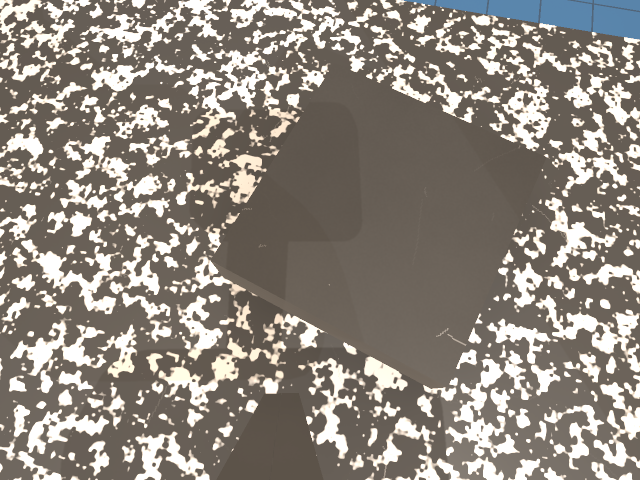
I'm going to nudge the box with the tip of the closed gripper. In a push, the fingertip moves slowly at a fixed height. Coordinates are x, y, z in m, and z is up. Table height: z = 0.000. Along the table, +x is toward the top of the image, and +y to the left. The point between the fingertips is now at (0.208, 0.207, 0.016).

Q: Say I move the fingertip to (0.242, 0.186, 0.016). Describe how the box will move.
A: It slides along with almost no turn.

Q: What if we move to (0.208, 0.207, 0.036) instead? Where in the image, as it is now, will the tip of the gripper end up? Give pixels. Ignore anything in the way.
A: (276, 404)

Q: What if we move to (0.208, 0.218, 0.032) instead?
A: (233, 403)

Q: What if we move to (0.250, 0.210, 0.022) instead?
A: (272, 255)
